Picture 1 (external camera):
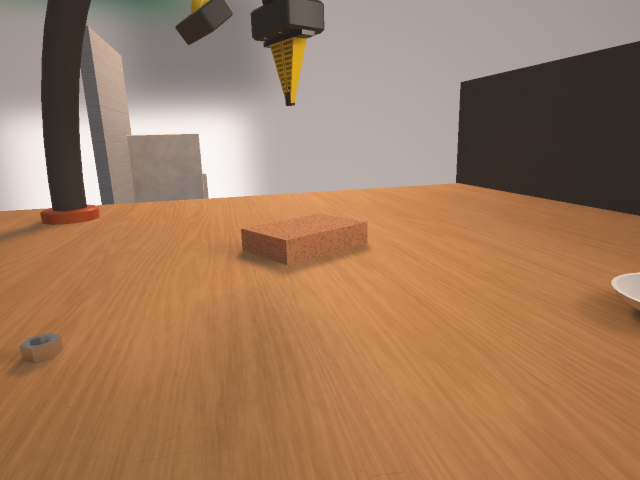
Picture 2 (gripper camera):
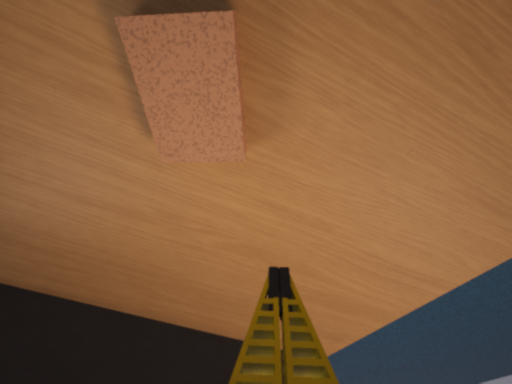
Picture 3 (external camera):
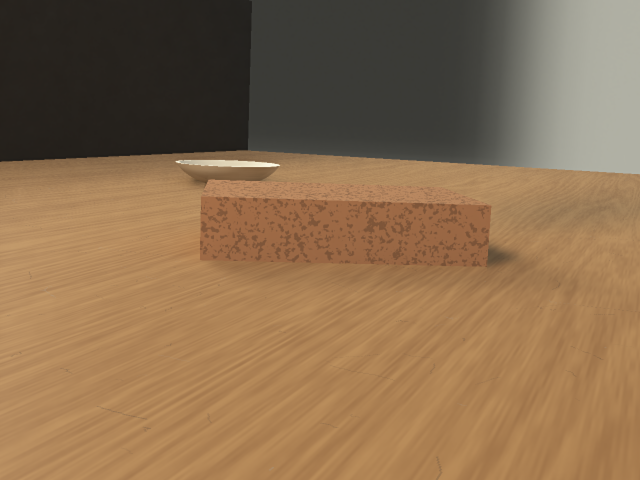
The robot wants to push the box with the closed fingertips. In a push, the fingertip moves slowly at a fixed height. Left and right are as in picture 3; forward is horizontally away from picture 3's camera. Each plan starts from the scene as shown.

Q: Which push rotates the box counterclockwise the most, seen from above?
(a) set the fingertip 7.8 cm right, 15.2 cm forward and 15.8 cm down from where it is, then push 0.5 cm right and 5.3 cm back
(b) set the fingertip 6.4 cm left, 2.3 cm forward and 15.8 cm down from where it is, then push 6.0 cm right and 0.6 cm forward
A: (b)
